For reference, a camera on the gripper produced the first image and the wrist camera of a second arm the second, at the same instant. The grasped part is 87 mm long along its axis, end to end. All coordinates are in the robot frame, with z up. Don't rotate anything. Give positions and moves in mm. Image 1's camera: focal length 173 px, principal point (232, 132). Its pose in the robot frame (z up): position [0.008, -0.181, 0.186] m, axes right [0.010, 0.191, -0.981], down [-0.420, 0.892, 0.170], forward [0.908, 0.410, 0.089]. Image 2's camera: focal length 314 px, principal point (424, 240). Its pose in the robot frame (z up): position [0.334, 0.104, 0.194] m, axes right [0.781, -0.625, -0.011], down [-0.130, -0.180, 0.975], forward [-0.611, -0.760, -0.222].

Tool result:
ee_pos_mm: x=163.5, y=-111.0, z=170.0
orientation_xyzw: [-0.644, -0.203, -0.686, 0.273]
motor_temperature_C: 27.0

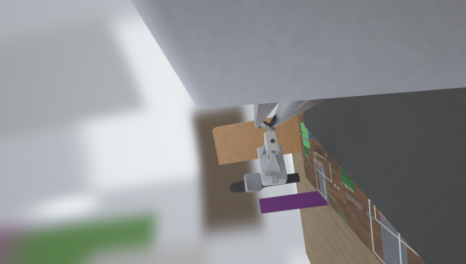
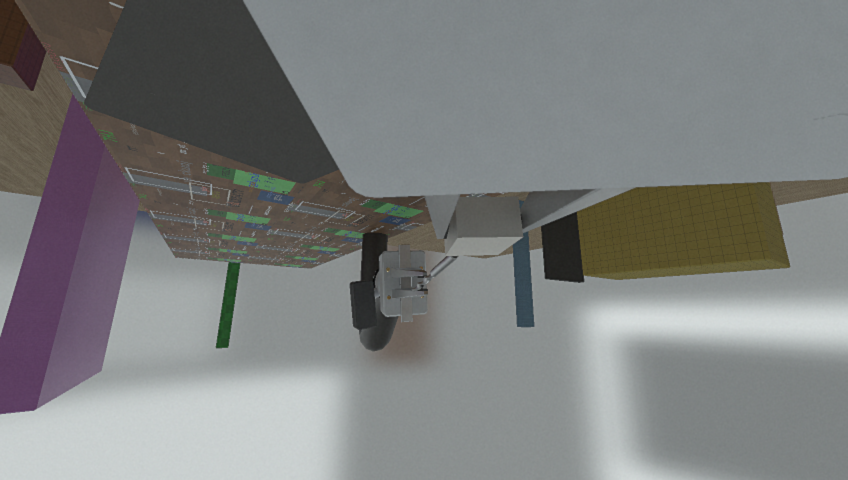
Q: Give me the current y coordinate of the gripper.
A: -111.0

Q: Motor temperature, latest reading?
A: 27.0 C

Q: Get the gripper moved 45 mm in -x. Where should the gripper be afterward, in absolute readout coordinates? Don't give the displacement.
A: x=118.5, y=-111.0, z=170.0
